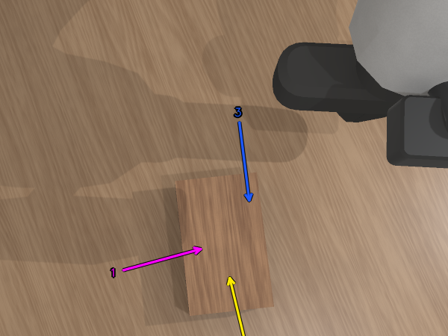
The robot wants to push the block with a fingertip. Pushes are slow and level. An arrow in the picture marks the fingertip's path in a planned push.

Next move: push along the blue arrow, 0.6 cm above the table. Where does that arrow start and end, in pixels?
From [239, 122] to [249, 200]

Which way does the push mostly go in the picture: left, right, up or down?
down

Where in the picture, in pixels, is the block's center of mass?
[222, 244]

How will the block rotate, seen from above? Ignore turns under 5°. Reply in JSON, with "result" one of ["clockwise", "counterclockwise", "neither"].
{"result": "clockwise"}
